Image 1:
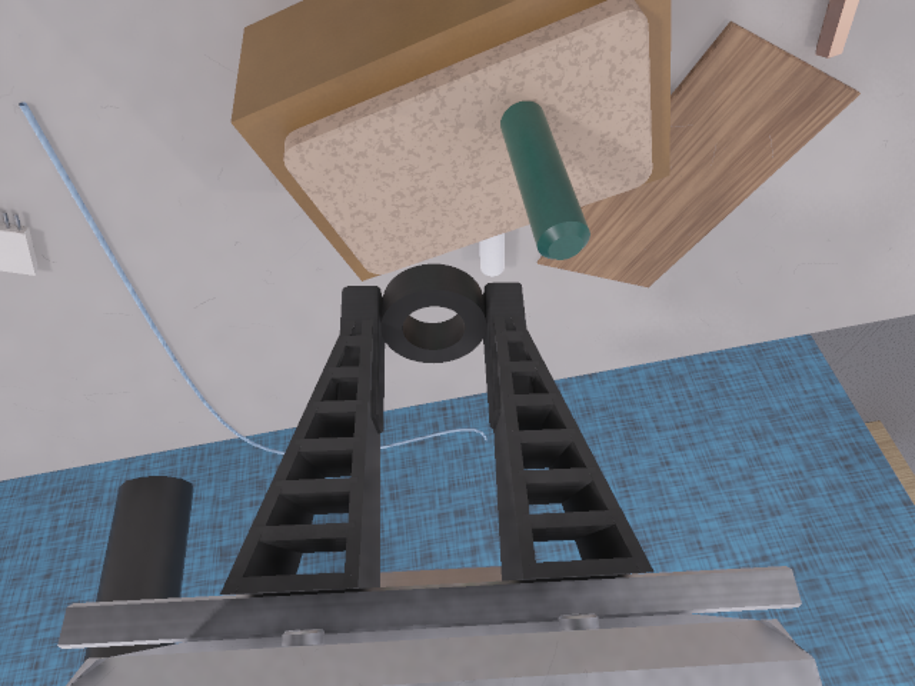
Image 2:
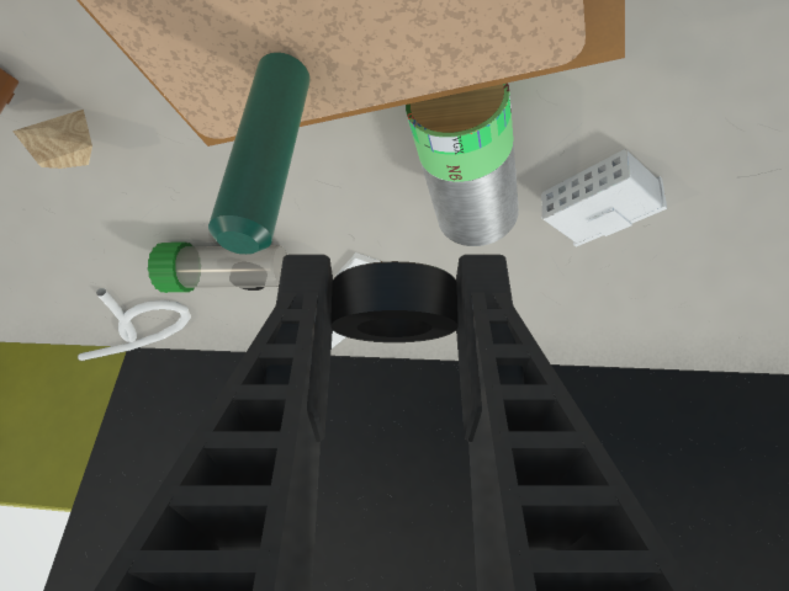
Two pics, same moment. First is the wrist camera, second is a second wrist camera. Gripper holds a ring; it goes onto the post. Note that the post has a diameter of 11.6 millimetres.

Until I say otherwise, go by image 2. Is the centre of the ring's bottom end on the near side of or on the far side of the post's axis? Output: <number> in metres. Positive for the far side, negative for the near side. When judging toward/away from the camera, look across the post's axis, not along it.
-0.0104

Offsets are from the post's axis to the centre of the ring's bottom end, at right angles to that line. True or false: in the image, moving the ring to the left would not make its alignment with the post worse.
True

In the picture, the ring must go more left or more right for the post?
More left

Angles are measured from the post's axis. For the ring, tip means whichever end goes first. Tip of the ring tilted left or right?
Left

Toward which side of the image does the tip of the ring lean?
Left

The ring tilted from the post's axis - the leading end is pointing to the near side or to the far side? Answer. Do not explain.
near side

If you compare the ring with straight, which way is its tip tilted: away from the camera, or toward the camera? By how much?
Toward the camera, 8 degrees

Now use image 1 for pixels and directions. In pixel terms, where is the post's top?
[565, 247]

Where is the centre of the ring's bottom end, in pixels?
[433, 302]

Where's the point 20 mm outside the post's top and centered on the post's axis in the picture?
[592, 324]

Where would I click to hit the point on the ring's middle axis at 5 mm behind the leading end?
[433, 319]

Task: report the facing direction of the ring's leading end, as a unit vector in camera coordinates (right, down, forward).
[-0.06, -0.73, 0.68]

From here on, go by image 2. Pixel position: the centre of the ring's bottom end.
[394, 283]

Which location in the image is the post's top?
[238, 243]

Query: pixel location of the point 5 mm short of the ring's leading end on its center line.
[394, 312]

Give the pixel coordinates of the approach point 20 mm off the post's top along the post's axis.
[210, 344]

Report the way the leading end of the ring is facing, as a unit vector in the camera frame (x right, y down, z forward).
[0.00, -0.95, 0.31]

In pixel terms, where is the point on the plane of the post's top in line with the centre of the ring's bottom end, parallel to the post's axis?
[398, 244]

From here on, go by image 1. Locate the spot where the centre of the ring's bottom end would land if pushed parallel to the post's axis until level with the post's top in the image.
[428, 273]

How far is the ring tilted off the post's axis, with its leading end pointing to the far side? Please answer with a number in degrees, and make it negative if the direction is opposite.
11

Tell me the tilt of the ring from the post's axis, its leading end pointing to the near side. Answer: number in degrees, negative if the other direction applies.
-11
